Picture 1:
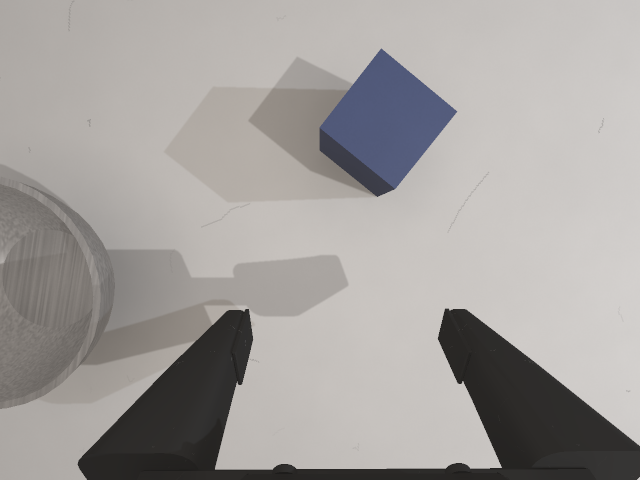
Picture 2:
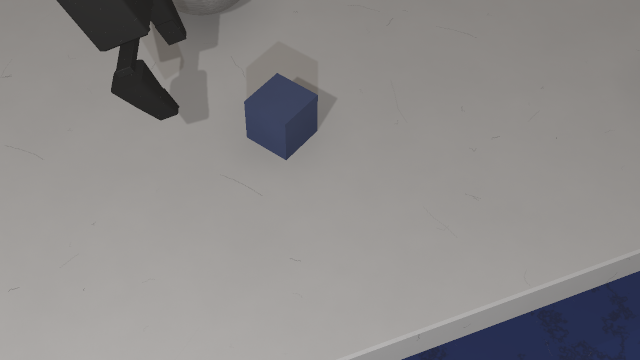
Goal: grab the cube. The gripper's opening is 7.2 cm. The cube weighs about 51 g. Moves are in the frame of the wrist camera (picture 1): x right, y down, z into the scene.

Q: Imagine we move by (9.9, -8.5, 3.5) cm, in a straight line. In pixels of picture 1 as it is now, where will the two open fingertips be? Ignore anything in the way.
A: (467, 131) and (613, 131)

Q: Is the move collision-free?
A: No.

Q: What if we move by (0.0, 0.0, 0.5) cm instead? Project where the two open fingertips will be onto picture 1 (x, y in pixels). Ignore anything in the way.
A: (254, 320) and (435, 320)

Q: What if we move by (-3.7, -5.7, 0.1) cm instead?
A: (155, 176) and (342, 175)

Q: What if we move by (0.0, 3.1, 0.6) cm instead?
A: (254, 397) and (434, 396)
